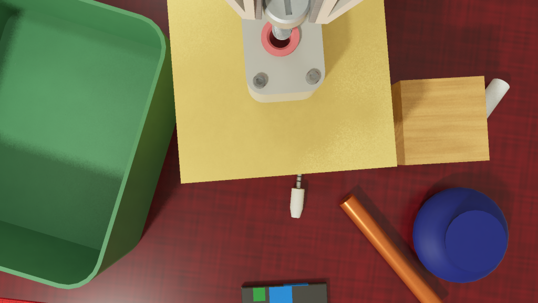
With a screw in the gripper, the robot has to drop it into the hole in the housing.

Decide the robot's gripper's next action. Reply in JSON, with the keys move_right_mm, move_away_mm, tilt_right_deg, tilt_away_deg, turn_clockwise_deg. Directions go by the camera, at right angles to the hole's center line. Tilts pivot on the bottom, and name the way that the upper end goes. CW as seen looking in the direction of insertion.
{"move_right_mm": -0.3, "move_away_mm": -0.2, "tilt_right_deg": 0, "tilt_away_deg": 0, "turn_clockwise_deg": 0}
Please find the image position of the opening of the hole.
(280, 36)
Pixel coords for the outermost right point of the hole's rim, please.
(291, 38)
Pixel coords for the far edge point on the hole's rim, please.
(282, 25)
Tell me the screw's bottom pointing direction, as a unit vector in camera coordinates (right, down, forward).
[-0.01, 0.01, 1.00]
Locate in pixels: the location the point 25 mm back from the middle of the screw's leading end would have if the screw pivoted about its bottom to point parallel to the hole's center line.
(286, 6)
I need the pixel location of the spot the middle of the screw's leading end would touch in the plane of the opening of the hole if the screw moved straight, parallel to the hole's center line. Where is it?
(281, 35)
